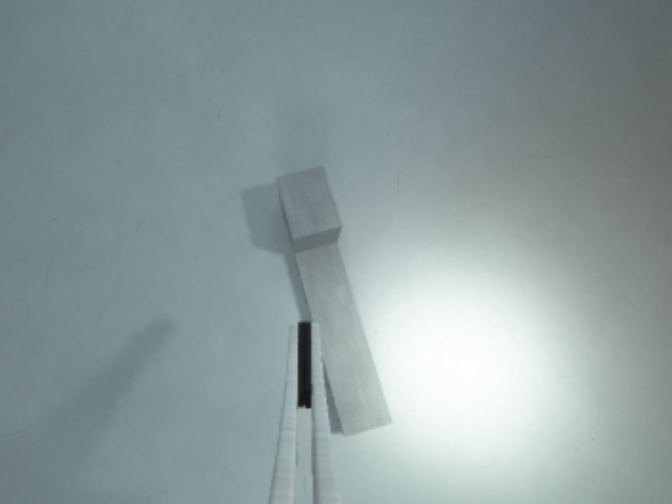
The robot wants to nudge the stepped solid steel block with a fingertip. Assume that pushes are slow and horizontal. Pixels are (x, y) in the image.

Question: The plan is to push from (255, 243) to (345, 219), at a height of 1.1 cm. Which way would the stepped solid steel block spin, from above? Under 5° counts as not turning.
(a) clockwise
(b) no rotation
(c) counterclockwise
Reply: a
